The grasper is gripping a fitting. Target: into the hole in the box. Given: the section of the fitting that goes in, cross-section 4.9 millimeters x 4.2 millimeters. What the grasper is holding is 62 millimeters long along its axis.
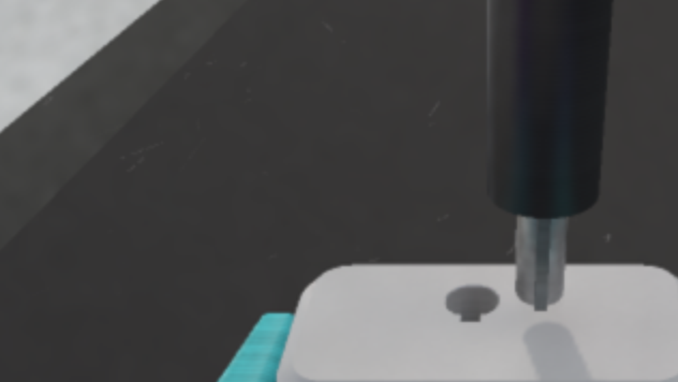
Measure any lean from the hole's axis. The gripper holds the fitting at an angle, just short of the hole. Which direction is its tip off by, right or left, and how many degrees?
Left, 3 degrees

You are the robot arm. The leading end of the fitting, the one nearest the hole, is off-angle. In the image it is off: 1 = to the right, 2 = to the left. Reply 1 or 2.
2

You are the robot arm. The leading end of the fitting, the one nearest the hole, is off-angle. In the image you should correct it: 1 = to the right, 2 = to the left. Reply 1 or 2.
1

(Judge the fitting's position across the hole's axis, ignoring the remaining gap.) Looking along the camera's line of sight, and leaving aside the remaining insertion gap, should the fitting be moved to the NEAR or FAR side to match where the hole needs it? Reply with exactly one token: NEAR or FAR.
FAR

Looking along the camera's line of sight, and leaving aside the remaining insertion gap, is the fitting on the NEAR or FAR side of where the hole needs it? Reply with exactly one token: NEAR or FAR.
NEAR

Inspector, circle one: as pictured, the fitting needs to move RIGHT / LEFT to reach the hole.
Left

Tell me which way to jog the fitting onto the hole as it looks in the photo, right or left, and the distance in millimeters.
Left, 6.0 millimeters
